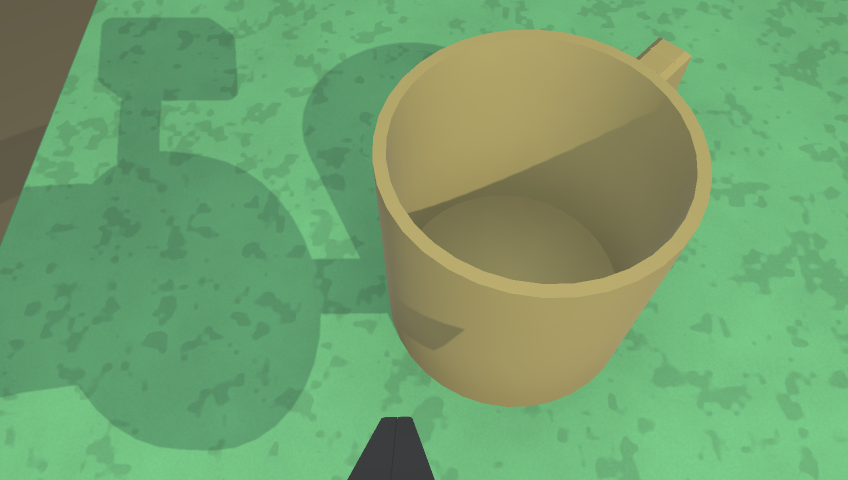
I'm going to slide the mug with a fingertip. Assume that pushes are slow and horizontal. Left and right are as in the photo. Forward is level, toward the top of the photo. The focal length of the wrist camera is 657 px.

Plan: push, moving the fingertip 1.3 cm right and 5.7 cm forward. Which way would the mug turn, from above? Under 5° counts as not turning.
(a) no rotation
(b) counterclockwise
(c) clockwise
c

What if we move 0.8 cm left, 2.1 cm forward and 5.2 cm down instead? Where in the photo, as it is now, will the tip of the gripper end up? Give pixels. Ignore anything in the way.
(380, 400)

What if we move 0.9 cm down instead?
(398, 434)

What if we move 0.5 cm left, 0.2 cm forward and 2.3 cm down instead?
(380, 439)

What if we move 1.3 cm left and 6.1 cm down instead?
(363, 477)
